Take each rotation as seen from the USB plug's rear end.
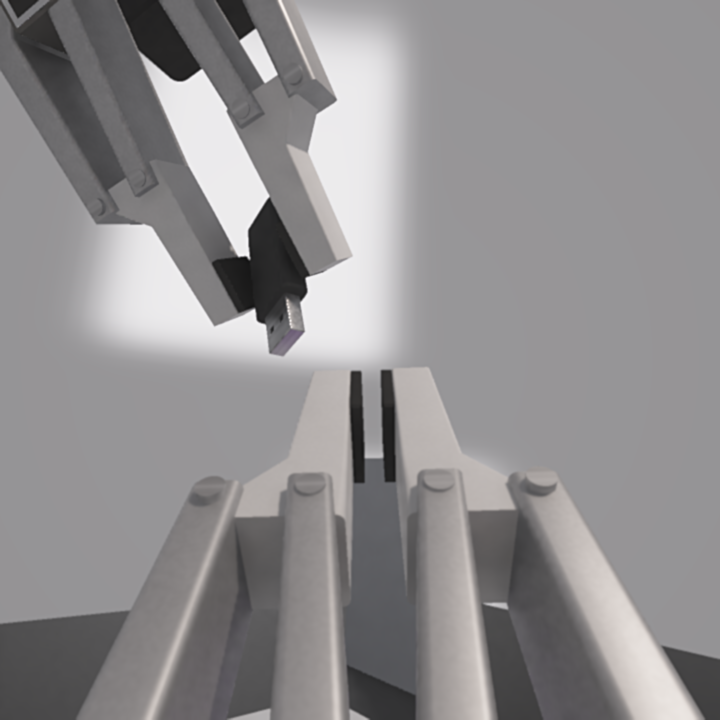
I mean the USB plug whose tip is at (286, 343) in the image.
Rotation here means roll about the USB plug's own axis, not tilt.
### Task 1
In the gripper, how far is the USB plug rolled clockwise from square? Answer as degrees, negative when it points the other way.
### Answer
27.8
